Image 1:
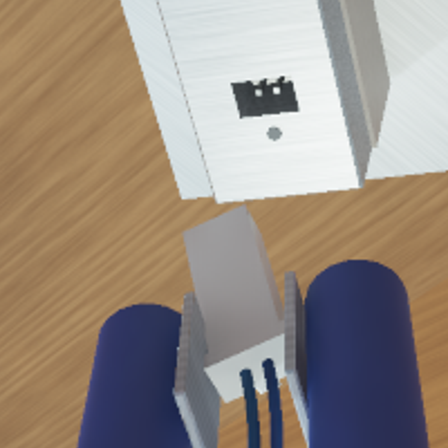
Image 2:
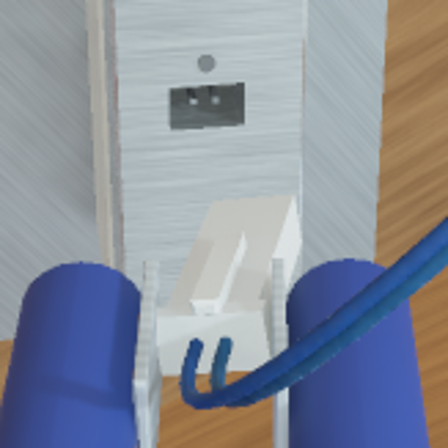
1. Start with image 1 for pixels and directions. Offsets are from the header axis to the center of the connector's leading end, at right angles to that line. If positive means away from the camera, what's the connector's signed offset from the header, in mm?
+2.7 mm

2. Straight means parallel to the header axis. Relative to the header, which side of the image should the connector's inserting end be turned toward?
Right

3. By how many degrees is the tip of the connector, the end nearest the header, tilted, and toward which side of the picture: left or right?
20° to the left

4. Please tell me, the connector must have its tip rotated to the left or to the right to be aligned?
To the right.

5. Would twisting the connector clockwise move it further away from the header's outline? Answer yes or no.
No

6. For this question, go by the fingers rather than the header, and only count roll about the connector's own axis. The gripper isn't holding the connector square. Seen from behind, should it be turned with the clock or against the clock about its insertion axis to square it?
It should be turned with the clock.
